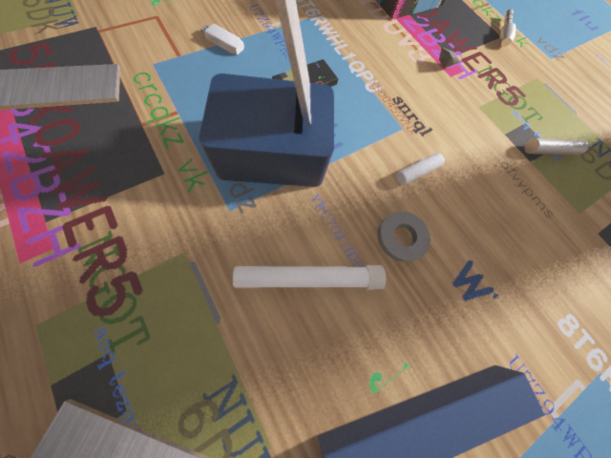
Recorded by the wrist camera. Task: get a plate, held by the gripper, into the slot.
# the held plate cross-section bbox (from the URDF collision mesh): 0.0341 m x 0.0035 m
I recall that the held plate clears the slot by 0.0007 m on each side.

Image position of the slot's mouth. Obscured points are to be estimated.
[299, 109]
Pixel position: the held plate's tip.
[307, 103]
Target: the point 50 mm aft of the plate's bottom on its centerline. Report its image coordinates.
[288, 7]
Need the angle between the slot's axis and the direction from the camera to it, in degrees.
44°
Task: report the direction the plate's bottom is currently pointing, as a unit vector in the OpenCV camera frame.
[0.17, 0.35, 0.92]
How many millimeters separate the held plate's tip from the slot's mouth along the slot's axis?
3.1 mm
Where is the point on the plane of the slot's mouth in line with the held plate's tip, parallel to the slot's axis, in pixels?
[306, 107]
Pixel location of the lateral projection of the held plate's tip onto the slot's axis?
[299, 106]
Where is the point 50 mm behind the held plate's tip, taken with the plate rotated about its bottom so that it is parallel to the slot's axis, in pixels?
[320, 8]
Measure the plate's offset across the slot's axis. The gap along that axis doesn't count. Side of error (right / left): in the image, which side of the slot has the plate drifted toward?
Right
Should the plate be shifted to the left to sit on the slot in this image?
Yes
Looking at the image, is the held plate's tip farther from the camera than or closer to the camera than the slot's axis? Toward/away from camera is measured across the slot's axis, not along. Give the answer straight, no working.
Farther
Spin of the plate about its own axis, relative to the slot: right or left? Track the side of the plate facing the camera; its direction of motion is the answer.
Right
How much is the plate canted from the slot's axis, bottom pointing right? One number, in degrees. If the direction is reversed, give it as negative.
15
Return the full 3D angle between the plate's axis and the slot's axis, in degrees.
15°
